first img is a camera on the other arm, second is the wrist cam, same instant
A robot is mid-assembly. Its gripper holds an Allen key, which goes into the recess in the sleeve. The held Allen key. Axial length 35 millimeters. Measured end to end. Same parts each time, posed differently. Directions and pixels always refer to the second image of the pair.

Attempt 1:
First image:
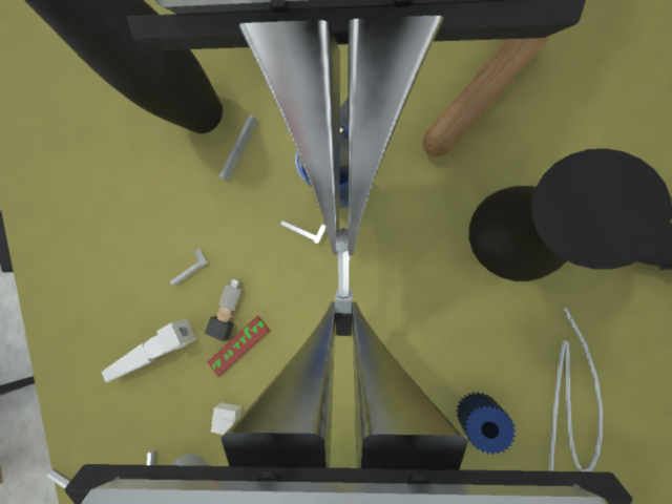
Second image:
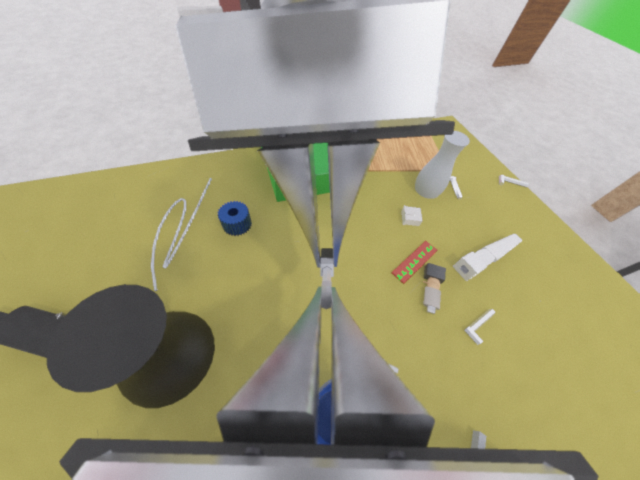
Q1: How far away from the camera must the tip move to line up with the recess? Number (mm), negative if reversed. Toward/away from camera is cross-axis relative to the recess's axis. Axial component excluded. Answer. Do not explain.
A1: 0
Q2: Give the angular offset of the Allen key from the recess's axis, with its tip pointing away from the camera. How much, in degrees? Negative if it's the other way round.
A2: 0
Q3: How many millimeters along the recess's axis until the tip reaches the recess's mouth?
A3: 0 mm

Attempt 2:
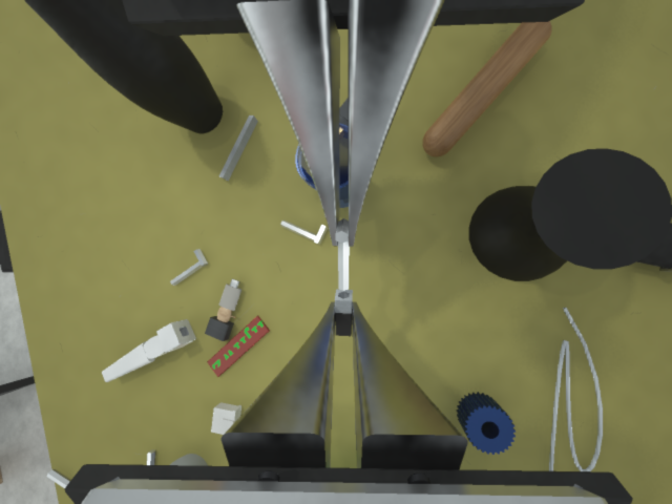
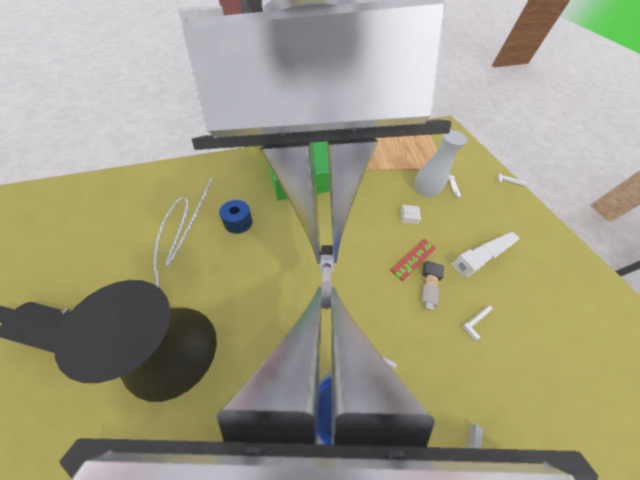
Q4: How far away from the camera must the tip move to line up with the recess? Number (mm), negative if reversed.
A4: 0
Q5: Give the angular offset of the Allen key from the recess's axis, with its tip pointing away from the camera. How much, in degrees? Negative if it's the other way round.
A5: 0
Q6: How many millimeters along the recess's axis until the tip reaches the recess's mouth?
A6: 4 mm

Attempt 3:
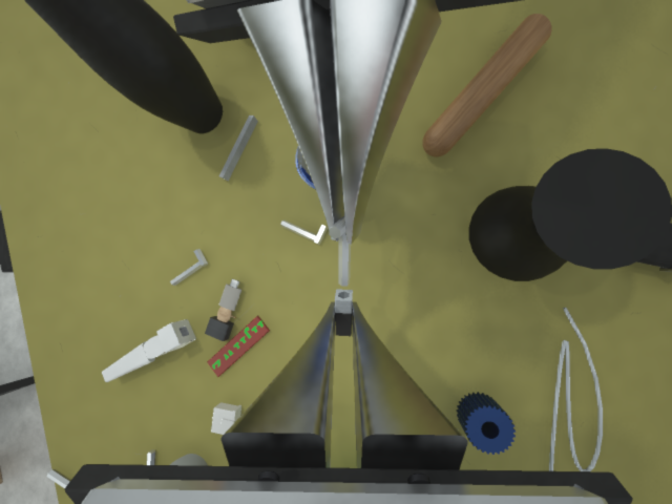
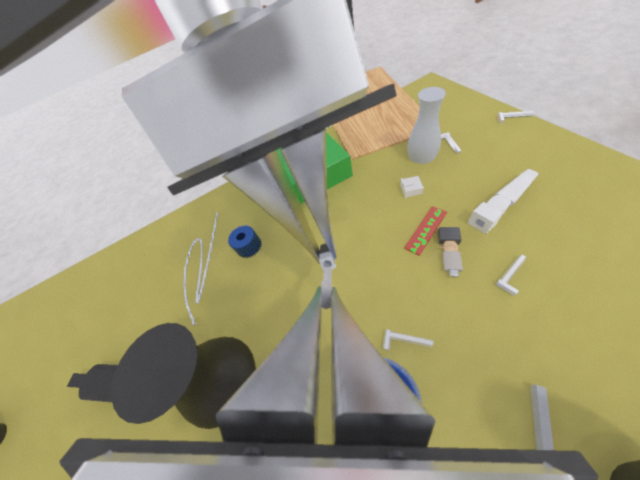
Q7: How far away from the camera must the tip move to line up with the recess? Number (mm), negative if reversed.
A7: -1
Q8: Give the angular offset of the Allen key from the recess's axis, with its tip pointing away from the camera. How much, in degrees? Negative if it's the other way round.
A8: 1
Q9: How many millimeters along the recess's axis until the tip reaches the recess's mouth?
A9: 6 mm

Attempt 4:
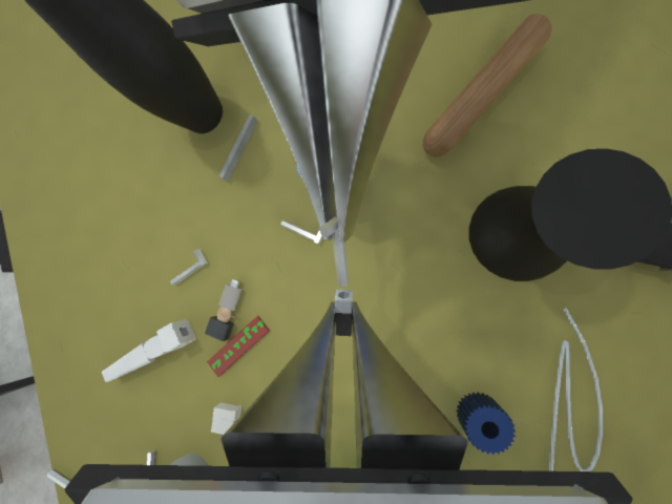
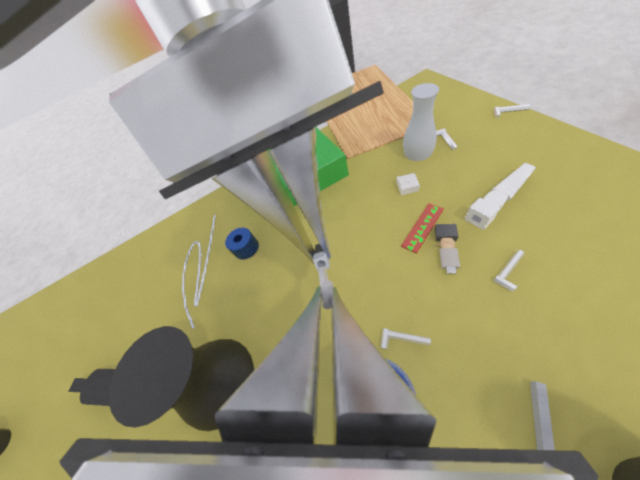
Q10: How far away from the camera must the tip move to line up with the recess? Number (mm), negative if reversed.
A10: -1
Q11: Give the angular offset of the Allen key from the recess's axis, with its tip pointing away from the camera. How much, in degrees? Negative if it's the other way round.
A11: 0
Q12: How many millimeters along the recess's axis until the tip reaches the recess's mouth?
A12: 5 mm

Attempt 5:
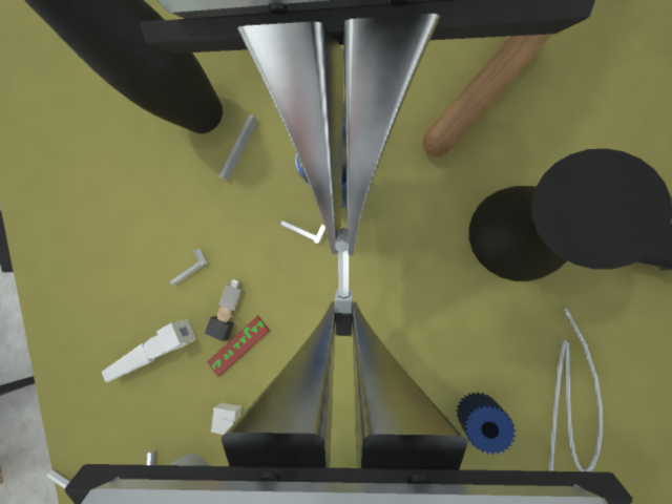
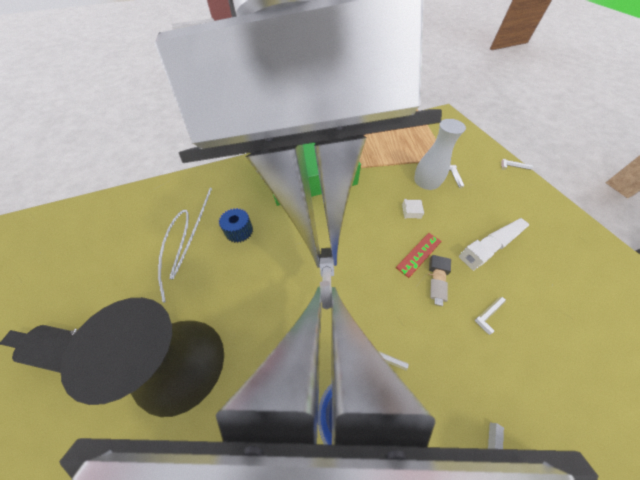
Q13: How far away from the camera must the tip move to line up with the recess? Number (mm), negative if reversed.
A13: 0
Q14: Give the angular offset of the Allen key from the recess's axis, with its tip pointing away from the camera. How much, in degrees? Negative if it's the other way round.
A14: 0
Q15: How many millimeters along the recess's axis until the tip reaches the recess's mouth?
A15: 0 mm

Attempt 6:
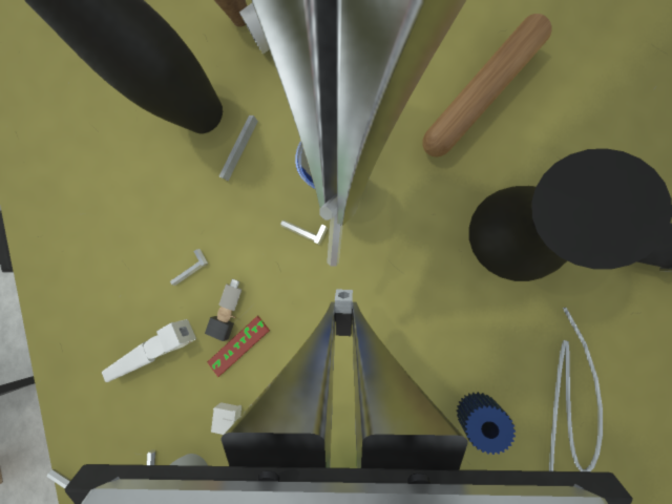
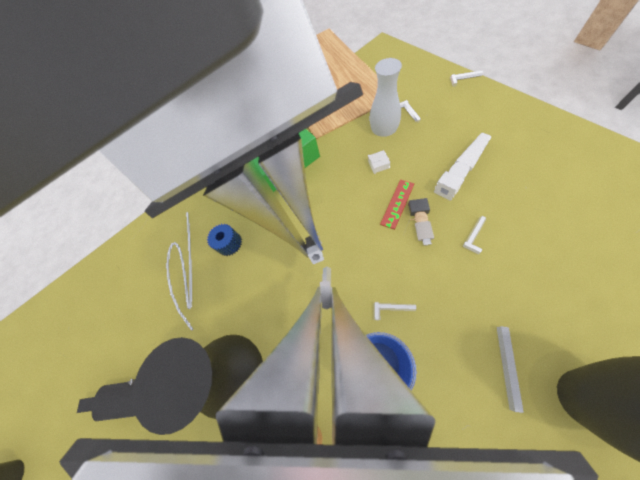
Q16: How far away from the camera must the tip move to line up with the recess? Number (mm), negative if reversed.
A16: 1
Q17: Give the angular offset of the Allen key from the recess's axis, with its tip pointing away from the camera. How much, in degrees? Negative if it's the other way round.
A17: 9
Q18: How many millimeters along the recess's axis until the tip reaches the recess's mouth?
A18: 18 mm
